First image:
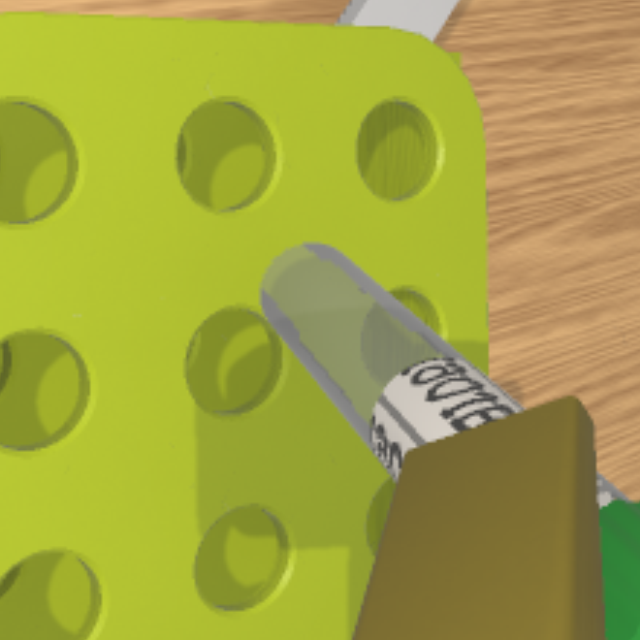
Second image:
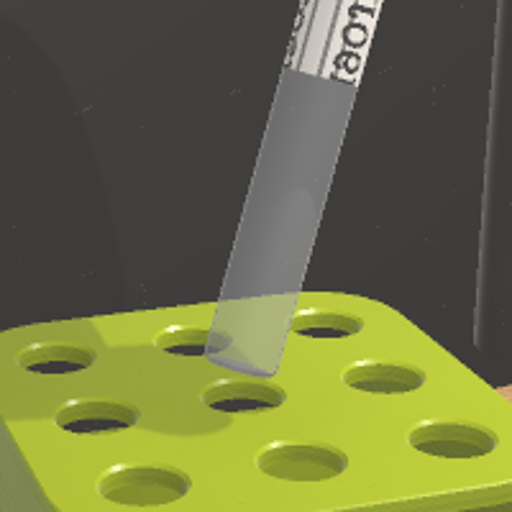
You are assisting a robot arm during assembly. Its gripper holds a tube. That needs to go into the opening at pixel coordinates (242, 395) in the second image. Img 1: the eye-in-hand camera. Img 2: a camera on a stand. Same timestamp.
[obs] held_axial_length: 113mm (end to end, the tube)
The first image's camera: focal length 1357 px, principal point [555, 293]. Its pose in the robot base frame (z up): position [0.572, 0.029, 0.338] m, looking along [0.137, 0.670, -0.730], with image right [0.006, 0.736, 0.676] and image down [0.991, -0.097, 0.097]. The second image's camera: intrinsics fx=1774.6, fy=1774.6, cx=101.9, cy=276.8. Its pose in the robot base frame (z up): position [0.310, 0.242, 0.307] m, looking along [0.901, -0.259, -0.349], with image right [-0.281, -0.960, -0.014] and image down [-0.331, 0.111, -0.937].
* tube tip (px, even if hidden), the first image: [308, 290]
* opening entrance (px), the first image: [238, 362]
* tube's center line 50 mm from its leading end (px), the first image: [418, 404]
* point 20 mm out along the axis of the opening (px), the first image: [313, 382]
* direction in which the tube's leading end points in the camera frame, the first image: [-0.40, -0.25, 0.88]
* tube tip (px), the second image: [239, 366]
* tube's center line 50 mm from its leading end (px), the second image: [311, 108]
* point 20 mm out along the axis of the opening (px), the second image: [243, 300]
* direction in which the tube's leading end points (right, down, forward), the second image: [-0.26, 0.96, 0.13]
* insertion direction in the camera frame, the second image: [0.01, 0.94, 0.35]
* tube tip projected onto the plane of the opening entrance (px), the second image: [238, 422]
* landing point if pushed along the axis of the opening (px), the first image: [266, 282]
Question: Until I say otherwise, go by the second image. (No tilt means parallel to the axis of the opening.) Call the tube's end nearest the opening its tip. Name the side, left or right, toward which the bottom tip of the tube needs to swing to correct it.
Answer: right
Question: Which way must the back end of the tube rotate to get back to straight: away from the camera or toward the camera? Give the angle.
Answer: Toward the camera, 14°
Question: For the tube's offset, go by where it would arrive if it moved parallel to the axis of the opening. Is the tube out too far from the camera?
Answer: No
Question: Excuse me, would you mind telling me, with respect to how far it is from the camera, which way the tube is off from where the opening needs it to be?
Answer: Too near the camera
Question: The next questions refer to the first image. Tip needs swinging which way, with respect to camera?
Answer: Toward the camera.
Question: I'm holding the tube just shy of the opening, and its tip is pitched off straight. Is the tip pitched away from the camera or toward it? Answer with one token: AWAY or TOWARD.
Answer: AWAY
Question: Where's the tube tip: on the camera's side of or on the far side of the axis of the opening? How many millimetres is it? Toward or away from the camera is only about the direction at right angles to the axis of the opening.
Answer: far side, 1 mm
